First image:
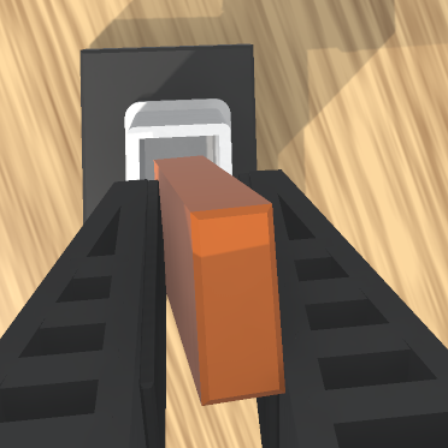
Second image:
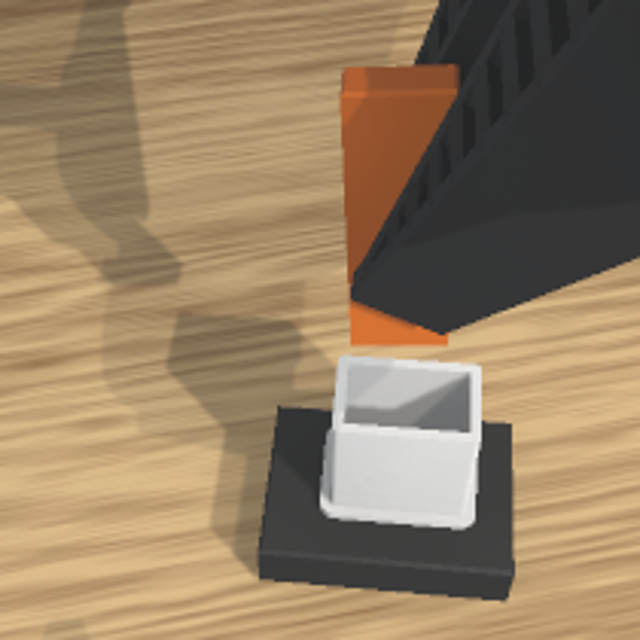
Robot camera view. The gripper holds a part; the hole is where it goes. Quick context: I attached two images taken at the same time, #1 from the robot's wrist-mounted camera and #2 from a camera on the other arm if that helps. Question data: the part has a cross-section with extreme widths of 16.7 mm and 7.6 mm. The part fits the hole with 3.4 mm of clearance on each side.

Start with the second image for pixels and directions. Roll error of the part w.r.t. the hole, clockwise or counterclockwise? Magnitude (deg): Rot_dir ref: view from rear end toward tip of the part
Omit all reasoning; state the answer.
Counterclockwise, 2°
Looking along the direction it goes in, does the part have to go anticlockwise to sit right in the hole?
No
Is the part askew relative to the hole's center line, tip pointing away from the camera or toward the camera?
Toward
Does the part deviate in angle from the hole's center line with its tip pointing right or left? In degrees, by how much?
Right, 4°
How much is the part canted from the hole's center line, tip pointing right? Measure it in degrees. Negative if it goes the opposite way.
4
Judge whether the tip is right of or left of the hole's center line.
Left
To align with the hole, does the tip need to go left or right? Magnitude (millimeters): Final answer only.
Right, 3 mm
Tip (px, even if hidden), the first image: (181, 211)
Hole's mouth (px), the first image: (180, 202)
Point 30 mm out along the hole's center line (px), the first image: (183, 252)
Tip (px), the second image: (399, 333)
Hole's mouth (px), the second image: (408, 397)
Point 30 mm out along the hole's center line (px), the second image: (421, 287)
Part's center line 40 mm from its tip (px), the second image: (399, 136)
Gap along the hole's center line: 18 mm
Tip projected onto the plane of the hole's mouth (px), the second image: (393, 396)
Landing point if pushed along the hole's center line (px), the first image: (180, 187)
